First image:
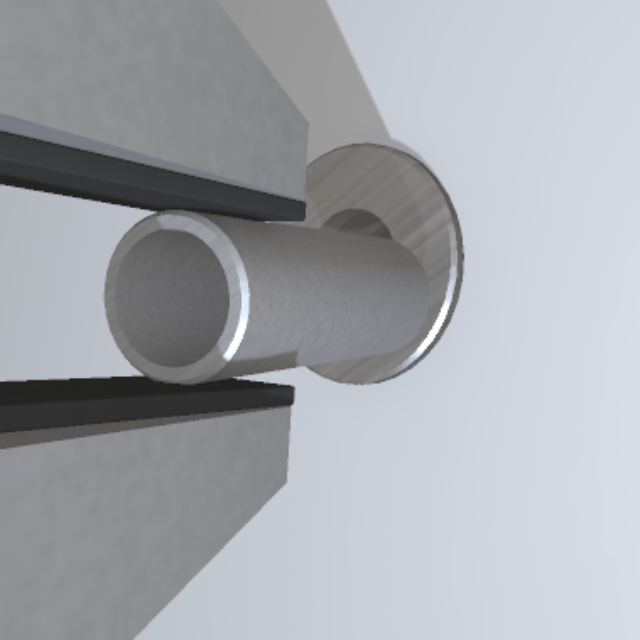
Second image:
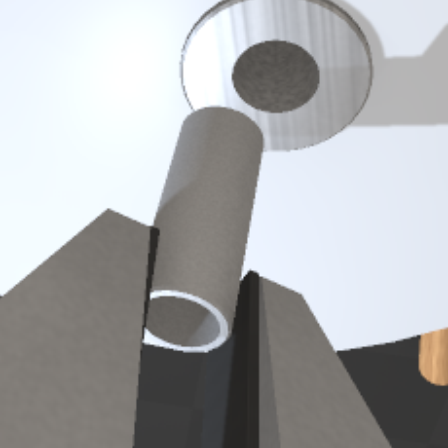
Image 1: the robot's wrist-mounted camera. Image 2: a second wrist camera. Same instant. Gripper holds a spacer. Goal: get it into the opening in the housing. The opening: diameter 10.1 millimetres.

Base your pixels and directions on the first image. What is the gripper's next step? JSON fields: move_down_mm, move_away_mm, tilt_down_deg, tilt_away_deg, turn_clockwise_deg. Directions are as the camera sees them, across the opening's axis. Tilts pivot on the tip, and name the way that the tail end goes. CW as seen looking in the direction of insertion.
{"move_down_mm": -2.5, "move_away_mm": 7.2, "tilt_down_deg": -3, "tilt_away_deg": 9, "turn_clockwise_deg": 0}
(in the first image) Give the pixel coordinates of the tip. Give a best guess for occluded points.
(376, 295)
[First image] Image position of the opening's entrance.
(351, 263)
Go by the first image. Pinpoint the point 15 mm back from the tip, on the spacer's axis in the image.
(262, 297)
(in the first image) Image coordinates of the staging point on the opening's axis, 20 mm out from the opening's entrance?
(162, 236)
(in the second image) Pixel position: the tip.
(222, 137)
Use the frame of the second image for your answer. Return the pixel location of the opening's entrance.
(275, 77)
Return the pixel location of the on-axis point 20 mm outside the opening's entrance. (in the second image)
(278, 200)
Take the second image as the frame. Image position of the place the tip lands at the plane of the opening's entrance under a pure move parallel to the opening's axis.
(224, 109)
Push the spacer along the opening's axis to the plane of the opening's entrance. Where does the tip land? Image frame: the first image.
(413, 299)
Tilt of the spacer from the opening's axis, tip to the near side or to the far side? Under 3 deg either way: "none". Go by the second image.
near side
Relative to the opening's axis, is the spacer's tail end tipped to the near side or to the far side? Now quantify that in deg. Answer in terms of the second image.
7 deg to the far side
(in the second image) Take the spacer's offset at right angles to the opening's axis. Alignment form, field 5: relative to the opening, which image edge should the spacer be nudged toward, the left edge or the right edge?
Right edge
